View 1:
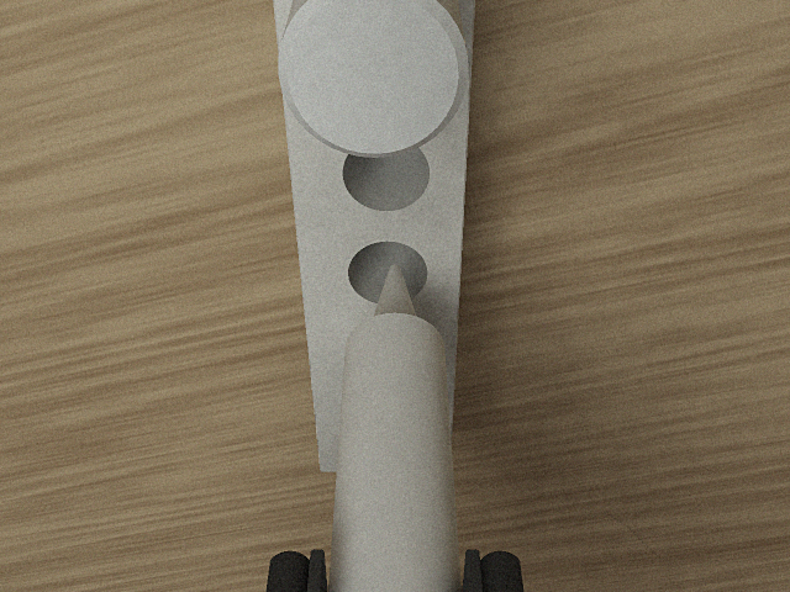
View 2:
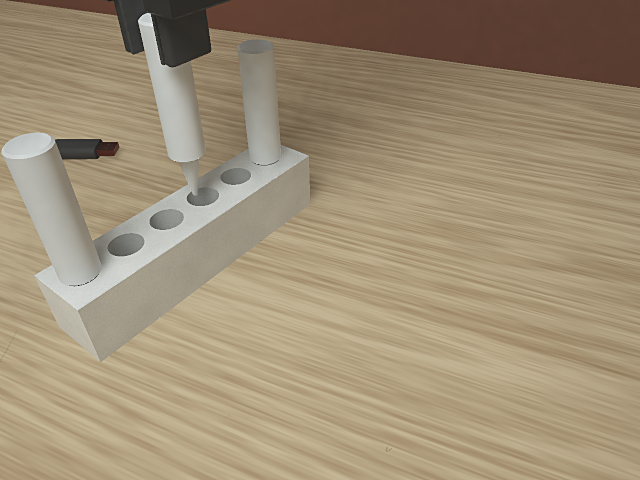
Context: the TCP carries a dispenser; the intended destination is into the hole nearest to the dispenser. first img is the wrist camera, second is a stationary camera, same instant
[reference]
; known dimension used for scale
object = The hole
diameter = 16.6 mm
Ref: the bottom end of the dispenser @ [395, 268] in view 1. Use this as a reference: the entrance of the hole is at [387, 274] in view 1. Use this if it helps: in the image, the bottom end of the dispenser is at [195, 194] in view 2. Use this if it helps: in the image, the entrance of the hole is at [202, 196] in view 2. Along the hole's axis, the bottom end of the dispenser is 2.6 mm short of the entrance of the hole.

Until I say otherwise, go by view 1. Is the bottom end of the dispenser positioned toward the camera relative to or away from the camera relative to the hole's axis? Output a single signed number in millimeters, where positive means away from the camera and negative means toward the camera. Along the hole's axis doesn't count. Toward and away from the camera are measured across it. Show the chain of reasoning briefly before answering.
View 1: tip at [395, 268], hole at [387, 274]
View 2: tip at [195, 194], hole at [202, 196]
Let g be the gap along the axis, d the offset away from view 1's camera, and s the offset to the right in view 1
s ≈ 1.5 mm
In view 1 it looks -1.1 mm out along the axis: 0.6 g + 0.8 d - 0.01 s = -1.1
In view 2 it looks -3.5 mm across the axis (right is positive): 0.81 d - 0.58 s = -3.5
Solving: g = 2.5 mm, d = -3.2 mm
Answer: -3.2
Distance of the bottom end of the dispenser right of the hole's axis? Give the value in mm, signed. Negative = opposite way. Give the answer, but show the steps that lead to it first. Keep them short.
Tip at [395, 268], hole at [387, 274]
Gap along the axis ≈ 2.6 mm
Pushed straight in, it lands at [395, 261]
Its miss has a component of 7.1 px right
Scale that way ≈ 4.84 px/mm
Offset = 7.1 / 4.84 = 1.5 mm
Answer: 1.5
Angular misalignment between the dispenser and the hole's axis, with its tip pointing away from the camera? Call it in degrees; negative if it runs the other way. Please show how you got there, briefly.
Tip at [395, 268]
50 mm back along its center line: [395, 461]
If it were straight, that would be at [395, 461]
The difference has a component of 0.0 px away from the camera
At about 4.2 px/mm, that's 0.0 / 4.2 = 0.0 mm
Its rear end leans asin(0.0 / 50) = 0° that way
Answer: 0
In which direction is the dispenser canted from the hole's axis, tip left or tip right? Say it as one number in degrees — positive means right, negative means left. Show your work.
Tip at [395, 268]
50 mm back along its center line: [395, 461]
If it were straight, that would be at [395, 461]
The difference has a component of 0.0 px left
At about 6.43 px/mm, that's 0.0 / 6.43 = 0.0 mm
Its rear end leans asin(0.0 / 50) = 0° that way
Answer: 0
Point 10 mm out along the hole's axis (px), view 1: [387, 304]
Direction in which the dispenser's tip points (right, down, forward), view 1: [0.00, -0.63, 0.78]
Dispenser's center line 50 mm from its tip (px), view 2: [177, 102]
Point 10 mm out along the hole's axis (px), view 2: [199, 180]
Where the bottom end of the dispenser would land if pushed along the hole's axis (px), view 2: [196, 198]
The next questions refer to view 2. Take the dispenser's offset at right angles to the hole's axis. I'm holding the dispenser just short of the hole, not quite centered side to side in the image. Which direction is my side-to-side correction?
Rightward.
